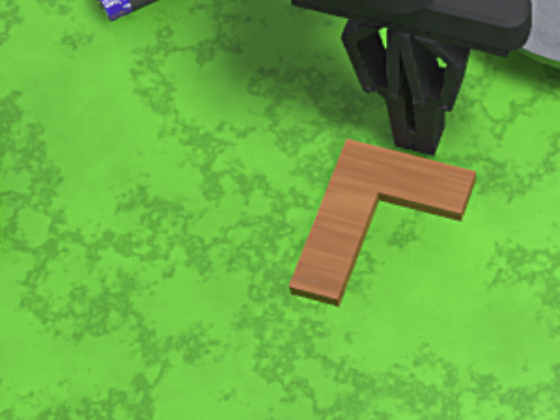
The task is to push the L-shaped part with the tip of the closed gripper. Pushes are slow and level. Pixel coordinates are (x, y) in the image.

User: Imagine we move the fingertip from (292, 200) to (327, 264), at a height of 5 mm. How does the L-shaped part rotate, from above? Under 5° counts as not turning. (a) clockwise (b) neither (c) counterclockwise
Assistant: c
